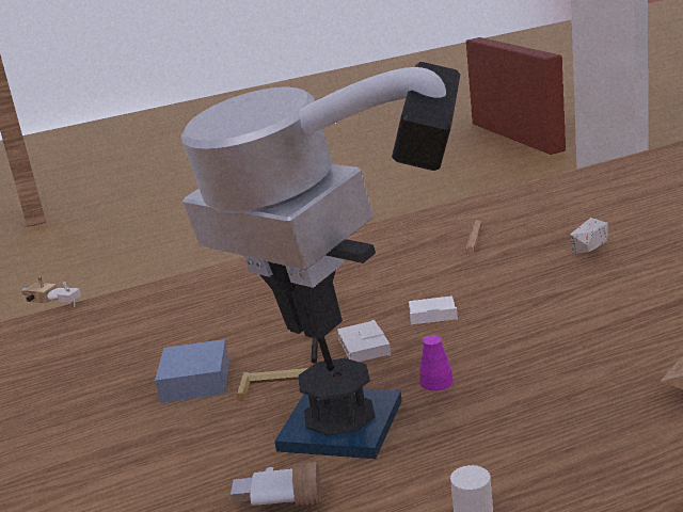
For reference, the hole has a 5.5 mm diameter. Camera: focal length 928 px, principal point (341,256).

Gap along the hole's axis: 5.6 mm
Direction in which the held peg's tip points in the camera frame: [0.25, 0.85, 0.46]
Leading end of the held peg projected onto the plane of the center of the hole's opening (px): (332,377)
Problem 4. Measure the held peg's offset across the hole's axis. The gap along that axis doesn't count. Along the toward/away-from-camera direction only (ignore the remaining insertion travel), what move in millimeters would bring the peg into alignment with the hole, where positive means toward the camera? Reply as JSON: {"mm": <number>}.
{"mm": -2.5}
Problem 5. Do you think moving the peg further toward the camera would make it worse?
Yes
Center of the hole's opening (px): (336,374)
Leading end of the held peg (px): (331,369)
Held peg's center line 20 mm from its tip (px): (322,342)
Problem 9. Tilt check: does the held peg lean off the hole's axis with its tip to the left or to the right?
Right
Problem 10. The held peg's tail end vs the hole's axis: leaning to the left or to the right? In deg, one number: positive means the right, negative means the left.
-7.5
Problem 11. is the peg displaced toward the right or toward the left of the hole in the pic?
toward the left
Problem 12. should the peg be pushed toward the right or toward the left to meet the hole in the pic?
toward the right
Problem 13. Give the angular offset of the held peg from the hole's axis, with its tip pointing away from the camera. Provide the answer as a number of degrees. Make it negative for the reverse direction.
5.1
